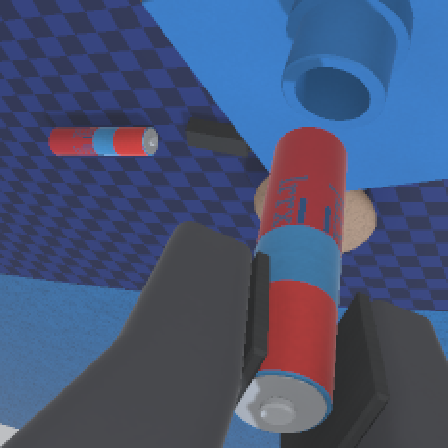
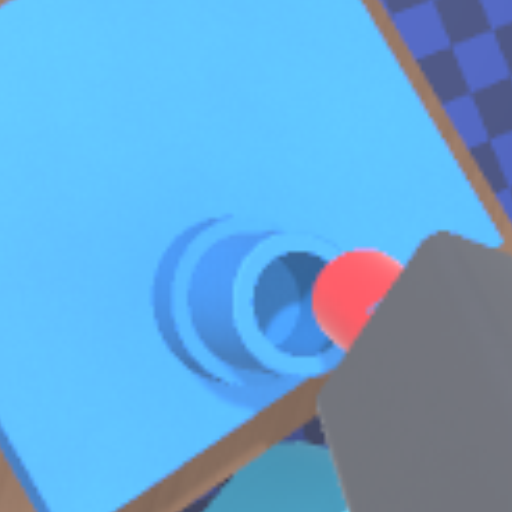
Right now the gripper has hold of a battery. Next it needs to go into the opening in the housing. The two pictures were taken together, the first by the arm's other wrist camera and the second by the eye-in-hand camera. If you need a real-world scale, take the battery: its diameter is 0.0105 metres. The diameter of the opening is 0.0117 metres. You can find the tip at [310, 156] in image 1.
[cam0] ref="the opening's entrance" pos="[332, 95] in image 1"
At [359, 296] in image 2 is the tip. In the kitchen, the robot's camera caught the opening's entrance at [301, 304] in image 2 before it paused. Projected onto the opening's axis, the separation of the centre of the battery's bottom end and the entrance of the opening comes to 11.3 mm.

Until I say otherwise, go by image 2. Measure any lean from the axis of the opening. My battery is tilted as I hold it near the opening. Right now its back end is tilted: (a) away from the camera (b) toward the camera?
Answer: b
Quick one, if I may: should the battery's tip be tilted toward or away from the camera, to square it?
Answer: Toward
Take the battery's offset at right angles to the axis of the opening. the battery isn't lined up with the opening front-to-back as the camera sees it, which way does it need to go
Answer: forward, toward the camera
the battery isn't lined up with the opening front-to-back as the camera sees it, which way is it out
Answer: back, away from the camera
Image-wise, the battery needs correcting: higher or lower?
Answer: Lower
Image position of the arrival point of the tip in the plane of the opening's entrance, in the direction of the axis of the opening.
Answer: [307, 293]
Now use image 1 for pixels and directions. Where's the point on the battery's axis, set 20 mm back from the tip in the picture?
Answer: [299, 248]
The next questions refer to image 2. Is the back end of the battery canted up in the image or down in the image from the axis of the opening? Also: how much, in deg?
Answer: 18 degrees down
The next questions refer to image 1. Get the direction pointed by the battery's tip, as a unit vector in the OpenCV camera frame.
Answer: [0.11, -0.45, 0.88]
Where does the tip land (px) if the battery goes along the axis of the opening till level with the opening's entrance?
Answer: [326, 99]
